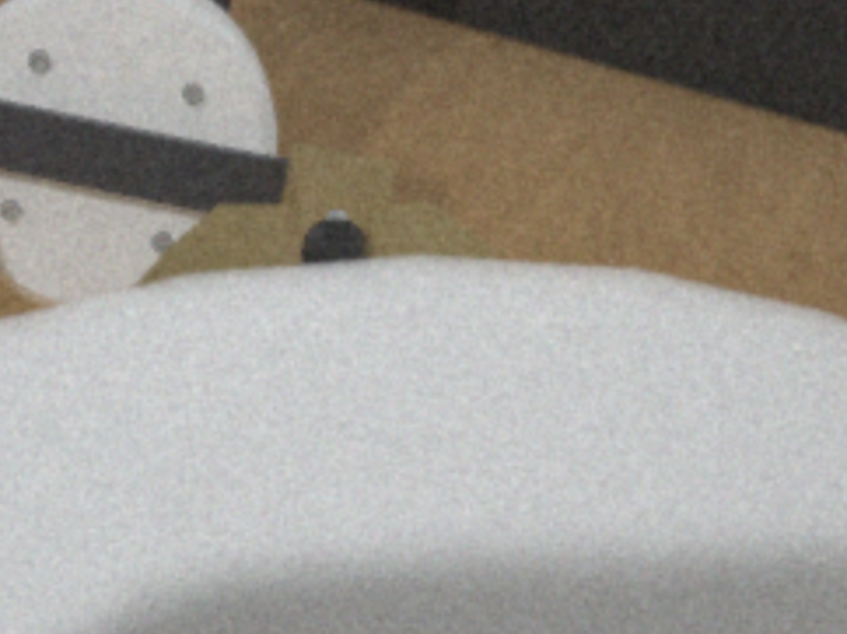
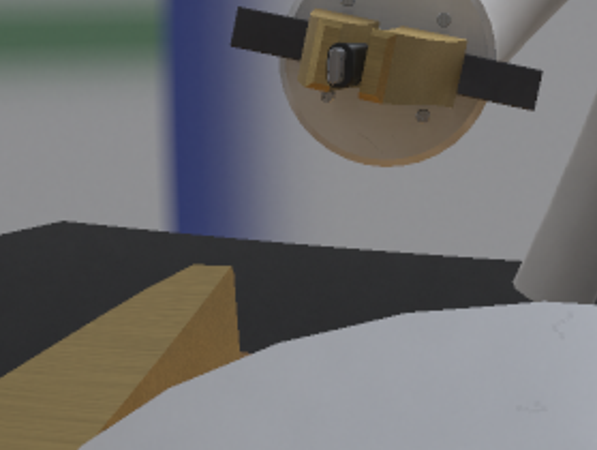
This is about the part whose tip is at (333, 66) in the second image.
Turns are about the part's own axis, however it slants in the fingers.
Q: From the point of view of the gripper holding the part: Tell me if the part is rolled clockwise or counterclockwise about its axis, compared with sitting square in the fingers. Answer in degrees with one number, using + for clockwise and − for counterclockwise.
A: 7.7
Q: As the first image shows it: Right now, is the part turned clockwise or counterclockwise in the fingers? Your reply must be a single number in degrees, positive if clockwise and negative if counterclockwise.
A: 7.7
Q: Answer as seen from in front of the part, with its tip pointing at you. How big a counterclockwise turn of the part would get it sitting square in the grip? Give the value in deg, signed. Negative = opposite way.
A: -7.7
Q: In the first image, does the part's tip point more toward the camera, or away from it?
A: away
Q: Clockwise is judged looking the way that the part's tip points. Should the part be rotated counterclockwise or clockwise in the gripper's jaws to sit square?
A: counterclockwise
